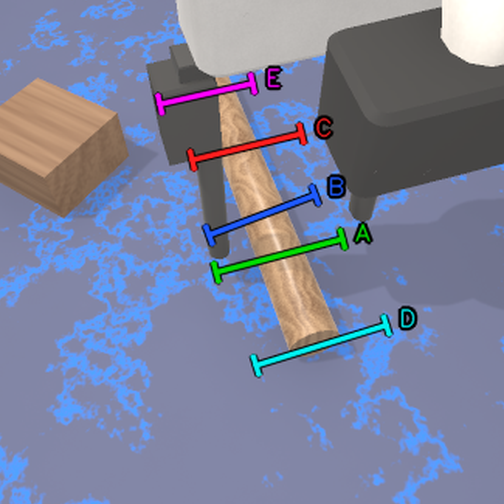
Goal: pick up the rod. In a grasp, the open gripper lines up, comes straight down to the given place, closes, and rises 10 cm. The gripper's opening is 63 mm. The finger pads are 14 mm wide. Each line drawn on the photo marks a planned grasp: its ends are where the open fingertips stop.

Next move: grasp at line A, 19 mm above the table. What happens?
It slips out of the fingers as they lift.
